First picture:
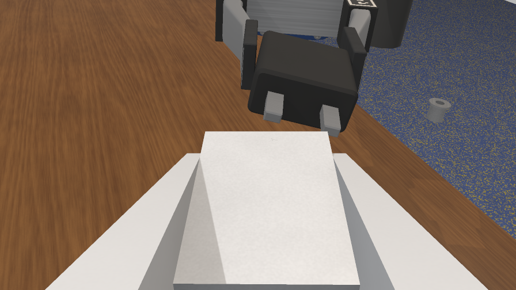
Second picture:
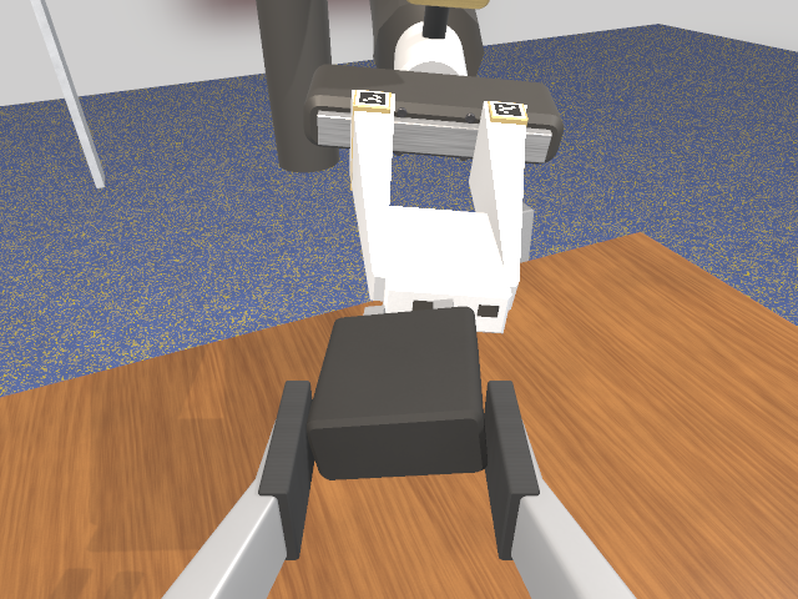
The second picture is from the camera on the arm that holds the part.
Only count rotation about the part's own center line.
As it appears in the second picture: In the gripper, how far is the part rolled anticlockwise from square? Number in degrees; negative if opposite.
+9
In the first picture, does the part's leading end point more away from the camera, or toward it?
Toward
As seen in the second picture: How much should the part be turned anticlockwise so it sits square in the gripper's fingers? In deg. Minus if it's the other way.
-9
